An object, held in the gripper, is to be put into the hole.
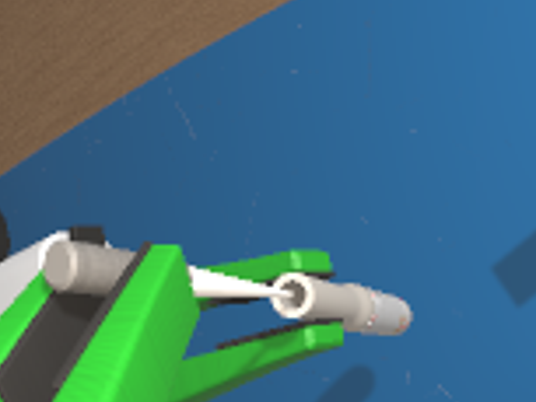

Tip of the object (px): x=290, y=294
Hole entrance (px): x=292, y=295
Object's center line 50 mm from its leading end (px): x=182, y=281
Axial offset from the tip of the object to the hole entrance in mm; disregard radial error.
Hard to tell at this size: probably 1 to 26 mm. A closer look would settle it.
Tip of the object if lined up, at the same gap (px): x=283, y=293
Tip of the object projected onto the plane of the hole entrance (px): x=299, y=296
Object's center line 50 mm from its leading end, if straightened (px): x=218, y=278
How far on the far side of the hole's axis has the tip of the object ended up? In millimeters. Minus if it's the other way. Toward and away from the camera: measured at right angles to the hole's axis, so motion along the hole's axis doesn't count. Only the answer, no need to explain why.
-2.1
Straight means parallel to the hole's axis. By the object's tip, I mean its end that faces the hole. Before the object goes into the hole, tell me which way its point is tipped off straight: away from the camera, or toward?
Toward
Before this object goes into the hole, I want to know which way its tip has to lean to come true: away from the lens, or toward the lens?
Away from the lens
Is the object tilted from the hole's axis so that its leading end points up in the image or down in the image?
Up
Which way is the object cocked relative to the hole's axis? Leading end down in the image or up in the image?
Up
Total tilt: 10.6°
